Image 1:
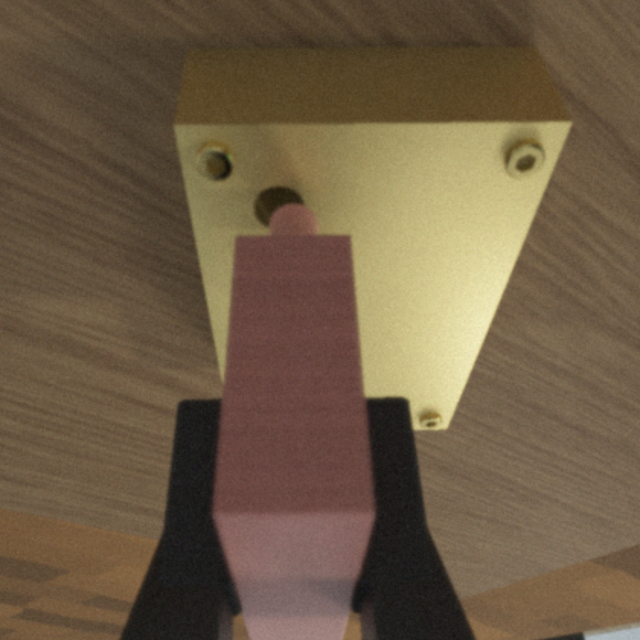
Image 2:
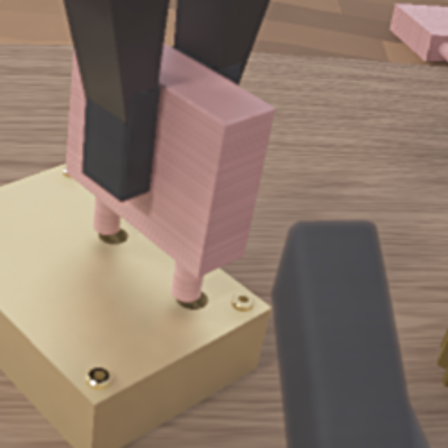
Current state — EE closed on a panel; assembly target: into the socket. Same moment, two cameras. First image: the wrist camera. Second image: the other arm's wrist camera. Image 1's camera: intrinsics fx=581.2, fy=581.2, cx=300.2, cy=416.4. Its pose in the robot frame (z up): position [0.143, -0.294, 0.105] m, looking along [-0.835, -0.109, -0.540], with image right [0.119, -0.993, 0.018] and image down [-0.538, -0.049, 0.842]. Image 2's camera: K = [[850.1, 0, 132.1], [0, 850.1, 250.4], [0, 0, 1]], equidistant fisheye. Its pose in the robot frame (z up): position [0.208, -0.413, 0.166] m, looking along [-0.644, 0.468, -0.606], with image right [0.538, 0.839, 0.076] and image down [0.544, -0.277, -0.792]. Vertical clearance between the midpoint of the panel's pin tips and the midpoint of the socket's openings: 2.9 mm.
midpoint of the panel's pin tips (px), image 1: [294, 295]
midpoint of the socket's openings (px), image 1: [281, 281]
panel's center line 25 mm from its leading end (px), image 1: [294, 401]
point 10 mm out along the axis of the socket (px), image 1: [281, 320]
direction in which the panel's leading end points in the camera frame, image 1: [-0.01, -0.83, 0.56]
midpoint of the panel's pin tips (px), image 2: [144, 259]
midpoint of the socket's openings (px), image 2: [151, 265]
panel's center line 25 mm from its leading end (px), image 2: [154, 182]
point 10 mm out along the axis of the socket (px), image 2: [154, 236]
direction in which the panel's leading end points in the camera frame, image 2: [-0.10, 0.79, 0.61]
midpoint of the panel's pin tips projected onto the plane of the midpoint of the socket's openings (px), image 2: [143, 267]
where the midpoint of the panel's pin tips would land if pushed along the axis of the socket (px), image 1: [294, 284]
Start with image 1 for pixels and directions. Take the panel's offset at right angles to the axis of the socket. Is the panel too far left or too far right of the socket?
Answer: right
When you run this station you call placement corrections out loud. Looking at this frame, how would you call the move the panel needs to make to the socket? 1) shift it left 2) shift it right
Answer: 1
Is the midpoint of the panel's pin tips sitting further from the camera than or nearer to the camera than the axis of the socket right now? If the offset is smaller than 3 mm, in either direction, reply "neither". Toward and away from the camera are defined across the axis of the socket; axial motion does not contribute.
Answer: neither
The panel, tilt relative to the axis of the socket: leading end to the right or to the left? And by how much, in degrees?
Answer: 0.5 deg right
